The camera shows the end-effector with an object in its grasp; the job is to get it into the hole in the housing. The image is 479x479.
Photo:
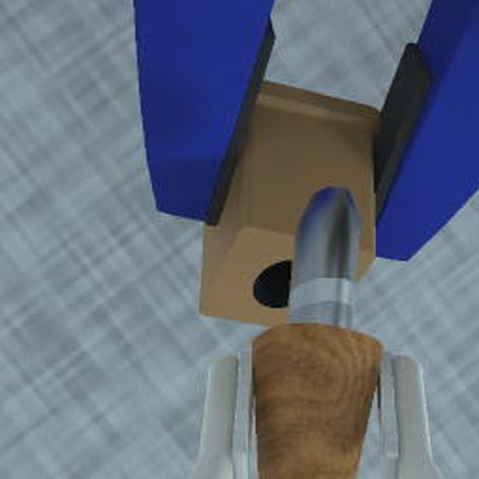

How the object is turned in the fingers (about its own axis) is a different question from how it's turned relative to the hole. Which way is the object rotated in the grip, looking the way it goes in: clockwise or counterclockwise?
clockwise

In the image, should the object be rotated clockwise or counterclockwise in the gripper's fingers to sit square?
counterclockwise

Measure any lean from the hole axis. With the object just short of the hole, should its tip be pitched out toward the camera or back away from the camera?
Back away from the camera

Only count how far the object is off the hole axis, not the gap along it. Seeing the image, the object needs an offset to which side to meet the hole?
The left

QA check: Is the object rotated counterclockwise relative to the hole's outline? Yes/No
No

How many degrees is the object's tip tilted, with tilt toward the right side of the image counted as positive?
4.3°

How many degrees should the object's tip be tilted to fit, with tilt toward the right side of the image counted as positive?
-4.3°

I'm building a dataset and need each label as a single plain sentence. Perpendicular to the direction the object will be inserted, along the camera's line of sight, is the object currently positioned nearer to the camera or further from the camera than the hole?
It is positioned nearer to the camera.

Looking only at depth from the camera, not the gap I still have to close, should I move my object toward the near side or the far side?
Toward the far side.

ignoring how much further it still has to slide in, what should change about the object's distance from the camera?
make it farther
